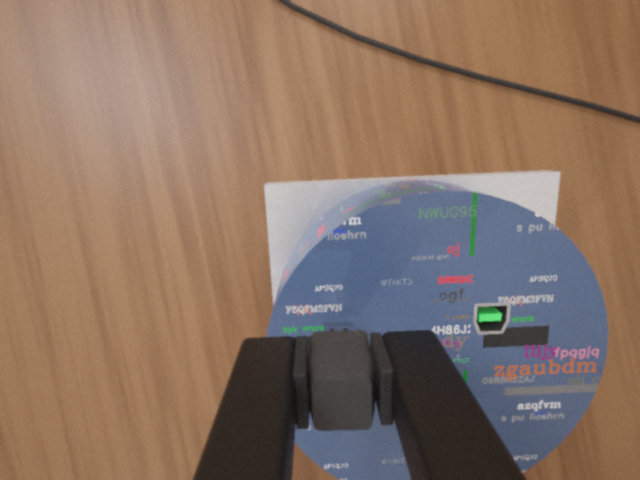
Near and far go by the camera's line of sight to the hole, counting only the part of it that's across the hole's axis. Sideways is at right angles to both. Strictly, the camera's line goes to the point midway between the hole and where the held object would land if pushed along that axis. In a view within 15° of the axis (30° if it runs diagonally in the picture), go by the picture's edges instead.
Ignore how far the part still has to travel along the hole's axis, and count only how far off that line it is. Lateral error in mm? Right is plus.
-39.6 mm

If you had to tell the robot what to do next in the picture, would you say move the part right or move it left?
I'd say move it right.

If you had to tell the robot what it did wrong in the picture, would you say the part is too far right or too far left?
I'd say it's too far left.

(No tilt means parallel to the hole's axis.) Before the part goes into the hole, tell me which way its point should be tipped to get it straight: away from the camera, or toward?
Toward

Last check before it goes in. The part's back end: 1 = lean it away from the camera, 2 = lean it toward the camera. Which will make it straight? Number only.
1

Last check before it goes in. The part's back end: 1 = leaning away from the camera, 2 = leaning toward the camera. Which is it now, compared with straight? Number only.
2
